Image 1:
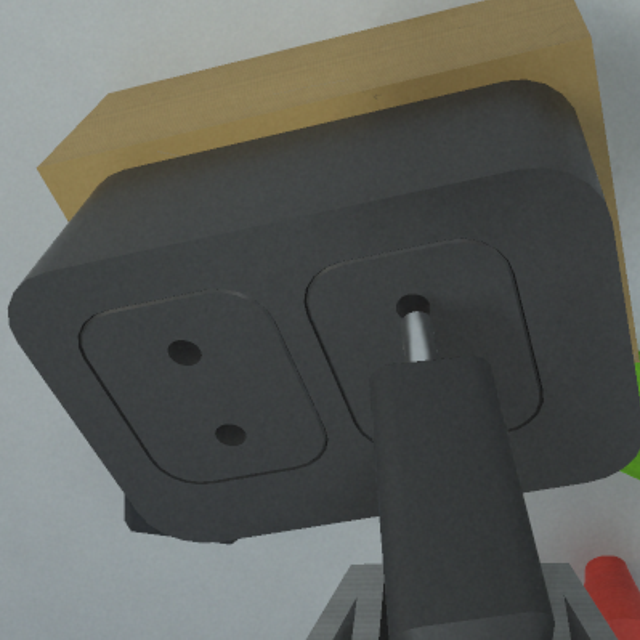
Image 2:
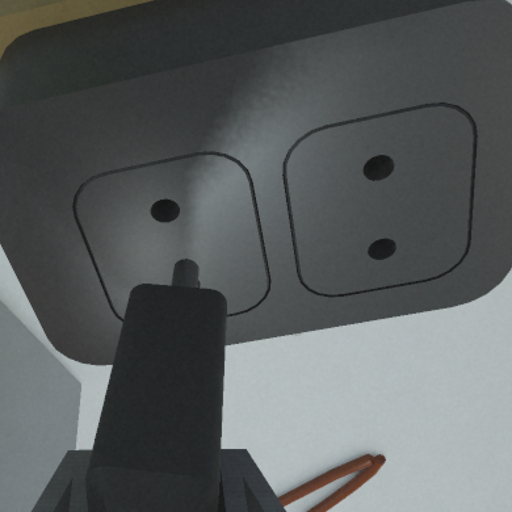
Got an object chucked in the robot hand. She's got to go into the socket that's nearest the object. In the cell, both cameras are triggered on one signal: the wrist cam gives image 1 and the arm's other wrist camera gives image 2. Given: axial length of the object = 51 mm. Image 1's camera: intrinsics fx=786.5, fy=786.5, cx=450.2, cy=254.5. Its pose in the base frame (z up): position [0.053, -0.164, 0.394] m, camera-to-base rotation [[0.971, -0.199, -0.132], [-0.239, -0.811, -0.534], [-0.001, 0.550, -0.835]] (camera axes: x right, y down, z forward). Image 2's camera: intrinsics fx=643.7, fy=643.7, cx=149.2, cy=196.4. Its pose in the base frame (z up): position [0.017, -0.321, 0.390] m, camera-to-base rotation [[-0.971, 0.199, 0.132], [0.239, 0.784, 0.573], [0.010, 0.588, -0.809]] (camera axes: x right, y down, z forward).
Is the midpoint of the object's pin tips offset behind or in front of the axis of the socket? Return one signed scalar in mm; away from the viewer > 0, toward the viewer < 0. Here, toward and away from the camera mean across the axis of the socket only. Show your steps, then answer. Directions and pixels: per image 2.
Image 2: tip at [185, 308], socket at [176, 249]
Image 1: tip at [417, 369], socket at [429, 354]
Let g be the gap along the axis, d the offset away from image 2's camera, and s the offset to the right in image 2
s ≈ 0.8 mm
In image 2 it looks 10.7 mm out along the axis: 0.65 g + 0.76 d = 10.7
In image 1 it looks 2.2 mm out along the axis: 0.65 g - 0.75 d + 0.09 s = 2.2
Solving: g = 9.8 mm, d = 5.7 mm
=> 5.7

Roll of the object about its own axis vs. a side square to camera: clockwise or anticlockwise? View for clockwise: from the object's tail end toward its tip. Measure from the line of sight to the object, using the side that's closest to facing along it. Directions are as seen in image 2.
anticlockwise

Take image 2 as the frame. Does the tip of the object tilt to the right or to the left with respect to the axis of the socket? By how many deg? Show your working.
Tip at [185, 308]
30 mm back along its center line: [167, 449]
If it were straight, that would be at [196, 460]
The difference has a component of 28.1 px to the left
At about 7.0 px/mm, that's 28.1 / 7.0 = 4.0 mm
Its tail end leans asin(4.0 / 30) = 8° that way, so its tip points to the right
=> right, 8°

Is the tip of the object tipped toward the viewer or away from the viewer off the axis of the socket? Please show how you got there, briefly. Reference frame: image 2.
Tip at [185, 308]
30 mm back along its center line: [167, 449]
If it were straight, that would be at [196, 460]
The difference has a component of 10.6 px toward the viewer
At about 4.0 px/mm, that's 10.6 / 4.0 = 2.6 mm
Its tail end leans asin(2.6 / 30) = 5° that way, so its tip points away from the viewer
=> away

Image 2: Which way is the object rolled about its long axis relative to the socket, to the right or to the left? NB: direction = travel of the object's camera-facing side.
right

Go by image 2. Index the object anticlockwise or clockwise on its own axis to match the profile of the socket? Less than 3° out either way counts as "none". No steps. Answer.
anticlockwise
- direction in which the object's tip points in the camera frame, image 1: [-0.14, -0.61, 0.78]
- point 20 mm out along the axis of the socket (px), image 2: [181, 329]
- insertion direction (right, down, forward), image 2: [-0.01, -0.59, 0.81]
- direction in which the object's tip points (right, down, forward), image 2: [0.13, -0.52, 0.84]
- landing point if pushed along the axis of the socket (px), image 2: [182, 271]
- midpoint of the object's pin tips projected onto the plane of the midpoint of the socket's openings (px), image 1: [420, 326]

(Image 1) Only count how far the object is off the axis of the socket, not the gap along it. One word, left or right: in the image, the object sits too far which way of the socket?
left

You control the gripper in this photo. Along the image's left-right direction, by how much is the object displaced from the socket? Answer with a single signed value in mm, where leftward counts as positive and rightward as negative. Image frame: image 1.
+1.6 mm
